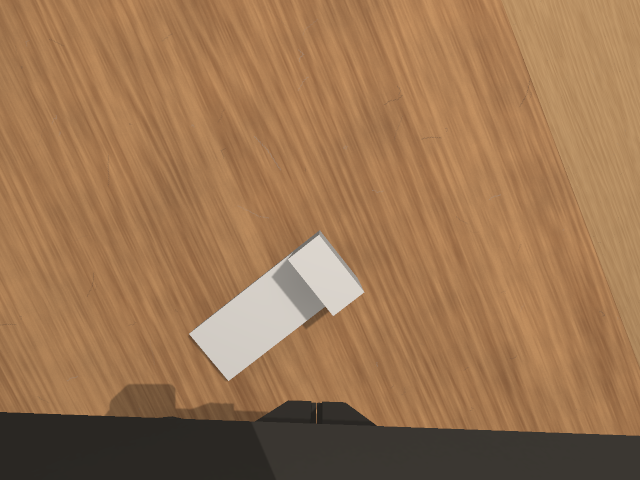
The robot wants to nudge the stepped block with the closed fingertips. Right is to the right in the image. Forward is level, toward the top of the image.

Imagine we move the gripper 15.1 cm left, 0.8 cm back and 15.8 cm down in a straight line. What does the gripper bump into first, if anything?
Nothing
